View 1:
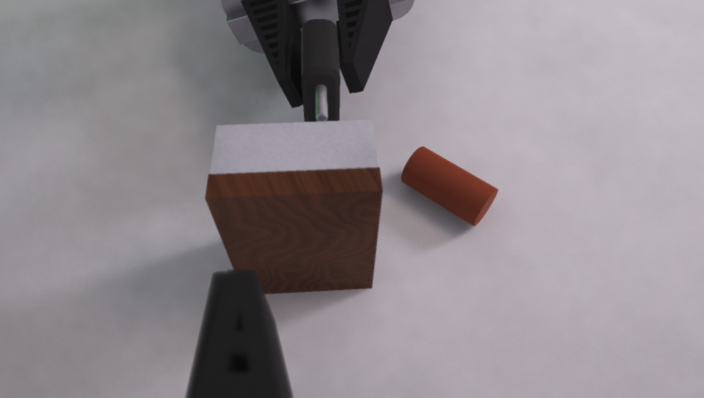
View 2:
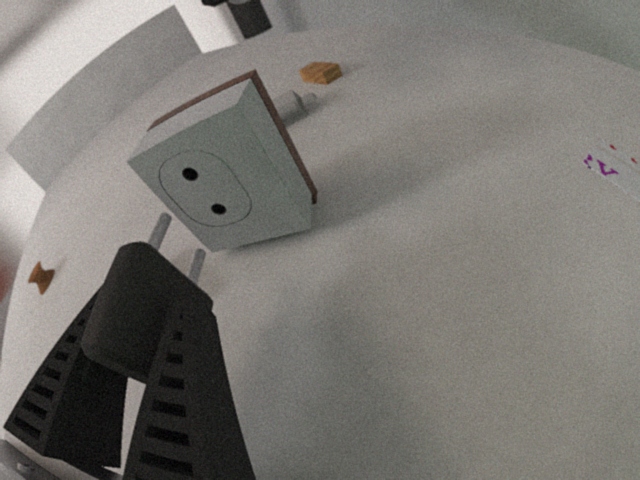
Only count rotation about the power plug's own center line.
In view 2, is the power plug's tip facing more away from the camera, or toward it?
away
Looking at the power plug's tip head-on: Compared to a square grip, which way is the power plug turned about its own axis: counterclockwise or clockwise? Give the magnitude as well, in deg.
clockwise, 17 degrees
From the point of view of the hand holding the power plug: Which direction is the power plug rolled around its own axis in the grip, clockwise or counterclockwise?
counterclockwise
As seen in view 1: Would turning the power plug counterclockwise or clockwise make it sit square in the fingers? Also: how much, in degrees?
counterclockwise, 17 degrees
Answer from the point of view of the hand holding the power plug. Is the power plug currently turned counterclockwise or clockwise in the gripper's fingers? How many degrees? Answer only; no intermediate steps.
counterclockwise, 17 degrees
